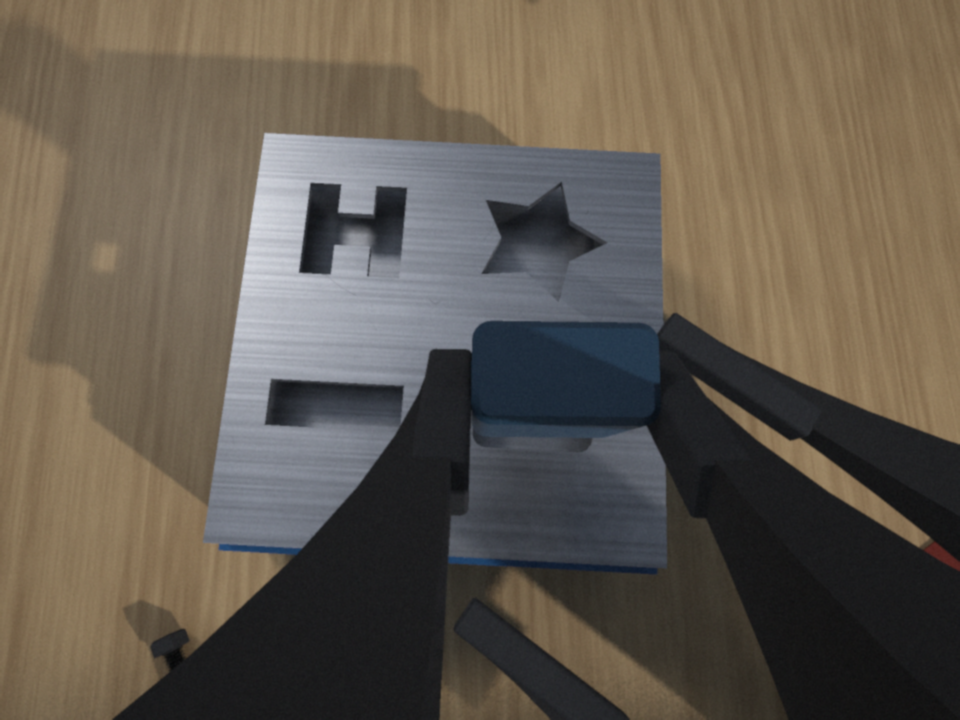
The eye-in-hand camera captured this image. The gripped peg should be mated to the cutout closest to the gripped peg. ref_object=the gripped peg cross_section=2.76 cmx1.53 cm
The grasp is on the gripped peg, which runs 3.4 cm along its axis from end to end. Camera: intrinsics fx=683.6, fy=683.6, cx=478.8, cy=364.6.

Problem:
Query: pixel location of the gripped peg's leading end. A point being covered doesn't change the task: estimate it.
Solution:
(542, 398)

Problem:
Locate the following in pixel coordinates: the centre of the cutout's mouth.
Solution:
(533, 415)

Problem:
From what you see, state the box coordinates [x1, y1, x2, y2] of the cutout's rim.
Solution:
[471, 379, 592, 453]

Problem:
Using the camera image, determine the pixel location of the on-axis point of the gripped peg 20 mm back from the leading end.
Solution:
(555, 384)

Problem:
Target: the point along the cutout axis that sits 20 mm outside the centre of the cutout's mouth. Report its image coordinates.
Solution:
(540, 398)

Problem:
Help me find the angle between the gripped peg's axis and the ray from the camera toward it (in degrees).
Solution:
9

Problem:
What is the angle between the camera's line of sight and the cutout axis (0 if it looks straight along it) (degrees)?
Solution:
12

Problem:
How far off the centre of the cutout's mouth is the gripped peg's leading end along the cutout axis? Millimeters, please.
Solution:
Hard to tell from nearly end-on: roughly 22 to 39 mm. A side view would settle it.

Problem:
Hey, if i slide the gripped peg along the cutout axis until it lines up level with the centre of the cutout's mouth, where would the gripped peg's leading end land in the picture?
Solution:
(530, 425)

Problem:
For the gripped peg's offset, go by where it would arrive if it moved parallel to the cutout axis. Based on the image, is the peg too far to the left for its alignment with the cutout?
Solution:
Yes

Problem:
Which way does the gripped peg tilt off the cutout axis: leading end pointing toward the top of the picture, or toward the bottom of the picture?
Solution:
Up

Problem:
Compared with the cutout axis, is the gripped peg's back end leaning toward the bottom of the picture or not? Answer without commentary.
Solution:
Yes

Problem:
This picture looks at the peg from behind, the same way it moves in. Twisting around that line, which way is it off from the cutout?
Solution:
Counterclockwise.

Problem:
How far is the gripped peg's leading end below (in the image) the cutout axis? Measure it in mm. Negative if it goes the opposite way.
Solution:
2.3

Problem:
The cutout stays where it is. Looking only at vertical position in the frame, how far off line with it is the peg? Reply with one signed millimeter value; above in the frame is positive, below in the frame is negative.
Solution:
-2.3 mm
